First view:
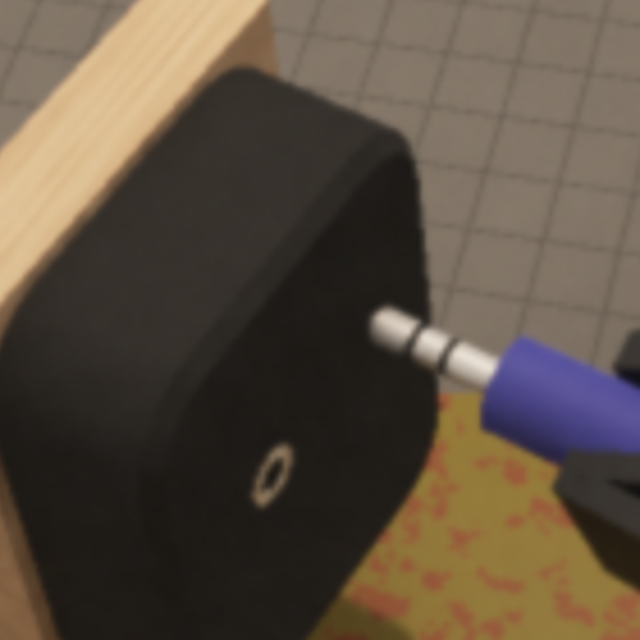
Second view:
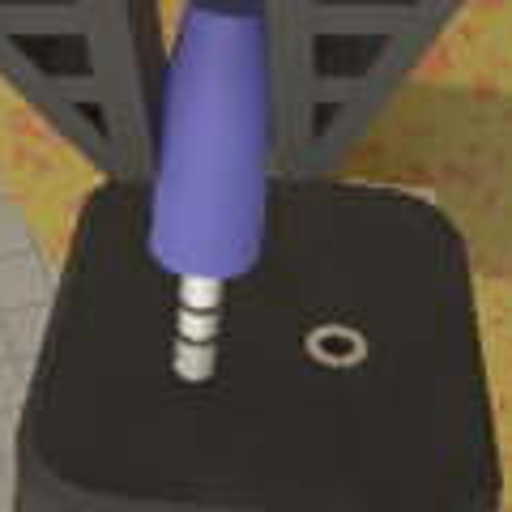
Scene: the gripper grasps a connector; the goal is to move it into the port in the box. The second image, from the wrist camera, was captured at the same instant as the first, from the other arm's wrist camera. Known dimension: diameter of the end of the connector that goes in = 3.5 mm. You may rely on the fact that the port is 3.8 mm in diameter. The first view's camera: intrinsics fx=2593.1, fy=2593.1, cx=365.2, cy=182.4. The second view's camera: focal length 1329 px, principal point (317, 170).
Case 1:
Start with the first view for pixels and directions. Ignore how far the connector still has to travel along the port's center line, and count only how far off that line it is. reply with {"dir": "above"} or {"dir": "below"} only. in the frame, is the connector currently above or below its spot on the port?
{"dir": "above"}
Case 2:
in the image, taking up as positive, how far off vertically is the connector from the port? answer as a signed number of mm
+16.9 mm
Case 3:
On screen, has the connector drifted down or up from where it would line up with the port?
Up
